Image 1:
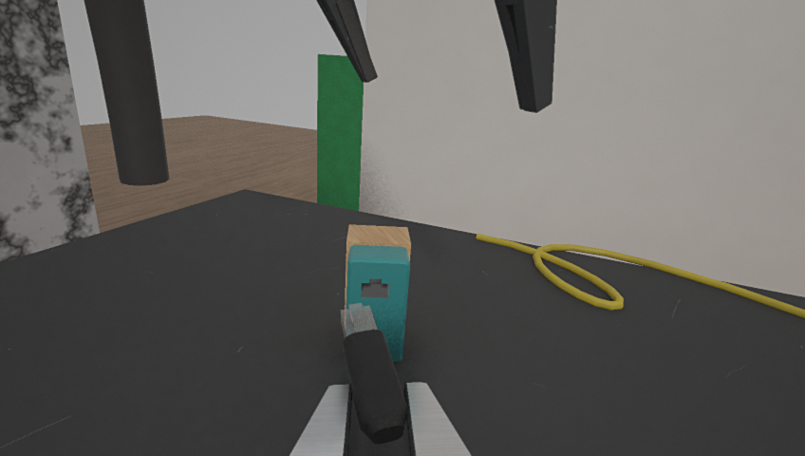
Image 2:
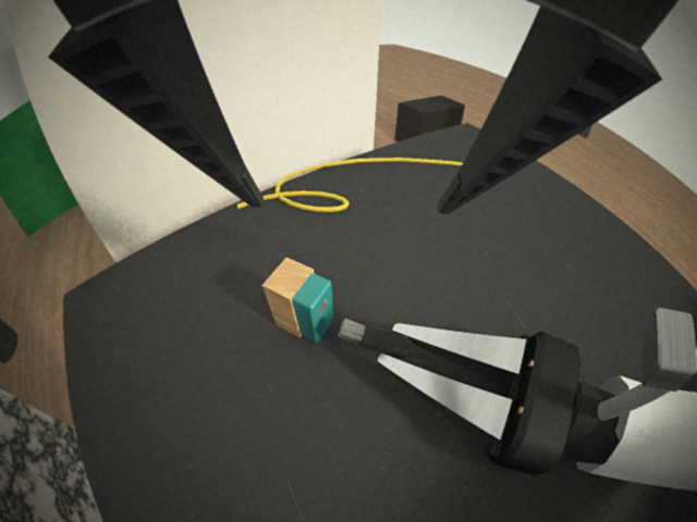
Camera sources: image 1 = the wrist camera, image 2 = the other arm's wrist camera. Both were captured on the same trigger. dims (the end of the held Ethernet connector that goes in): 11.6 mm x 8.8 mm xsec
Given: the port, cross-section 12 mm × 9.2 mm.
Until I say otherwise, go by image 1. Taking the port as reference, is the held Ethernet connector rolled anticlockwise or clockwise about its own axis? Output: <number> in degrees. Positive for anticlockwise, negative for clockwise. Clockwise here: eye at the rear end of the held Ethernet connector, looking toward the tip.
+3

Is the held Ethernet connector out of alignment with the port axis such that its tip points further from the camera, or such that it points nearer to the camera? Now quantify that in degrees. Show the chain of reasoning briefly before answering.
Tip at (355, 313)
50 mm back along its center line: (386, 429)
If it were straight, that would be at (348, 400)
The difference has a component of 37.0 px further from the camera
At about 2.63 px/mm, that's 37.0 / 2.63 = 14.1 mm
Its rear end leans asin(14.1 / 50) = 16° that way, so its tip points nearer to the camera
Answer: 16° nearer

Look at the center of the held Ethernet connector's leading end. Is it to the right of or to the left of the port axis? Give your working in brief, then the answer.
Tip at (355, 313), port at (374, 290)
Gap along the axis ≈ 19.4 mm
Pushed straight in, it lands at (356, 290)
Its miss has a component of 18.2 px to the left
Scale that way ≈ 2.3 px/mm
Offset = 18.2 / 2.3 = 7.9 mm
Answer: Left

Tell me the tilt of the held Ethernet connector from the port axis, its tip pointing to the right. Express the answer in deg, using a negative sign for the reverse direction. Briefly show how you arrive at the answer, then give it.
Tip at (355, 313)
50 mm back along its center line: (386, 429)
If it were straight, that would be at (348, 400)
The difference has a component of 39.3 px to the right
At about 3.32 px/mm, that's 39.3 / 3.32 = 11.8 mm
Its rear end leans asin(11.8 / 50) = 14° that way, so its tip points to the left
Answer: -14
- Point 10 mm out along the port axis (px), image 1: (375, 301)
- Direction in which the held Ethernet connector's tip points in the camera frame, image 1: [-0.28, -0.61, 0.75]
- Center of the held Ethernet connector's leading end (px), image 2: (341, 327)
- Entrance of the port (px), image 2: (322, 307)
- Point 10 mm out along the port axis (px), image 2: (335, 313)
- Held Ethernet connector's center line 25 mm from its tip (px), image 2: (375, 339)
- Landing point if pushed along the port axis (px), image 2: (316, 315)
